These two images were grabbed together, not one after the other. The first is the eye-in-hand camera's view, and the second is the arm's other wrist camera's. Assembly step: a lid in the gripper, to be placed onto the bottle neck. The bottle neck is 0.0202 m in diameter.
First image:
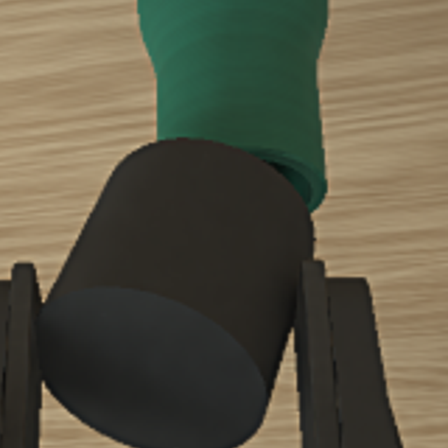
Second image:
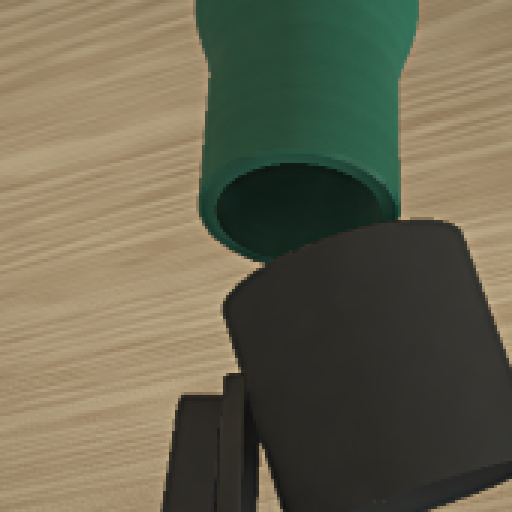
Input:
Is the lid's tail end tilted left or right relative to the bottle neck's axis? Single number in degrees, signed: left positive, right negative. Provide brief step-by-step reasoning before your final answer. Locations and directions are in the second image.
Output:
Leading end at (342, 272)
20 mm back along its center line: (406, 465)
If it were straight, that would be at (339, 457)
The difference has a component of 69.0 px right
At about 10.79 px/mm, that's 69.0 / 10.79 = 6.4 mm
Its tail end leans asin(6.4 / 20) = 19° that way, so its leading end points left
=> -19
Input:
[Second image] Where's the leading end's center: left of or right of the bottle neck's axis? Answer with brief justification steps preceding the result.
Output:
Leading end at (342, 272), bottle neck at (299, 214)
Gap along the axis ≈ 5.2 mm
Pushed straight on, it lands at (343, 230)
Its miss has a component of 44.3 px right
Scale that way ≈ 9.99 px/mm
Offset = 44.3 / 9.99 = 4.4 mm
=> right
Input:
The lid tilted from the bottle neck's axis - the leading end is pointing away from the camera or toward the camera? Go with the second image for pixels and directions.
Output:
toward
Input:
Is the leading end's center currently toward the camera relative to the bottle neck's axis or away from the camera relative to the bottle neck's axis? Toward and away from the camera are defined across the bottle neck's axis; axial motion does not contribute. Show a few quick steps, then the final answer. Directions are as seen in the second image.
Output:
The second image: leading end at (342, 272), bottle neck at (299, 214)
The first image: leading end at (208, 223), bottle neck at (242, 196)
Let g be the gap along the axis, d the offset away from the second image's camera, and s the offset to the right in the second image
s ≈ 4.4 mm
In the second image it looks 5.5 mm out along the axis: 0.81 g + 0.59 d - 0.01 s = 5.5
In the first image it looks 2.9 mm out along the axis: 0.86 g - 0.51 d - 0.08 s = 2.9
Solving: g = 5.2 mm, d = 2.3 mm
=> away
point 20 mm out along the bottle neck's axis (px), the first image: (249, 352)
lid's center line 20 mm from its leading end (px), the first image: (156, 350)
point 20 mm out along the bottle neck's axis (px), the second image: (292, 392)
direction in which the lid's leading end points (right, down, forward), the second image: [-0.31, -0.92, 0.26]
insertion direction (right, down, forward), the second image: [0.00, -0.84, 0.54]
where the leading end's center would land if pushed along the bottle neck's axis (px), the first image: (207, 184)
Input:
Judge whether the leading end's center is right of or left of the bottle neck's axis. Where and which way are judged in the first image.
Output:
left
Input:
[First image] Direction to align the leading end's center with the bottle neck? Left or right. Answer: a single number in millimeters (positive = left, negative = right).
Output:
-4.1
